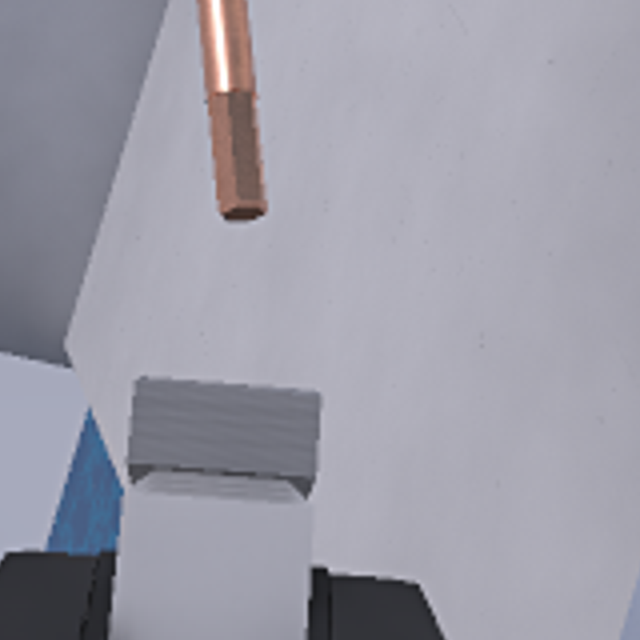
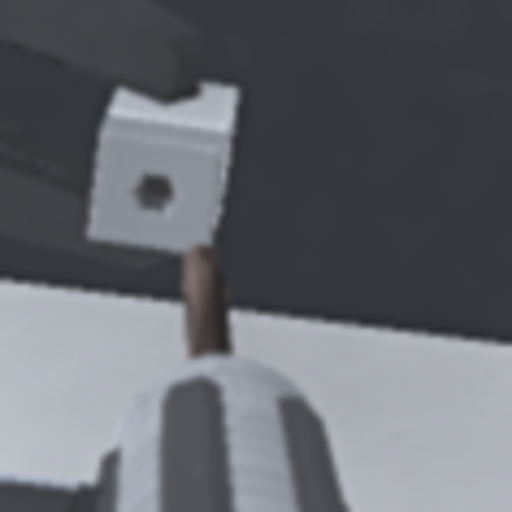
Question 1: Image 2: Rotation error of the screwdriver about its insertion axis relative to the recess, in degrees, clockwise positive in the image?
+13.6
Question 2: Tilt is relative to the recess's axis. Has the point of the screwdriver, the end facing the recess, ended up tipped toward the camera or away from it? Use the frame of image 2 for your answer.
Away from it
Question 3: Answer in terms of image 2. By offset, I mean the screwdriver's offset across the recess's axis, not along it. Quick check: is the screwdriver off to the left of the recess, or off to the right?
It's off to the right.
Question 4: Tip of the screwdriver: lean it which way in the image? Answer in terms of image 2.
Right
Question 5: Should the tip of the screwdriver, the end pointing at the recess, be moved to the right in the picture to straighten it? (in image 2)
Yes
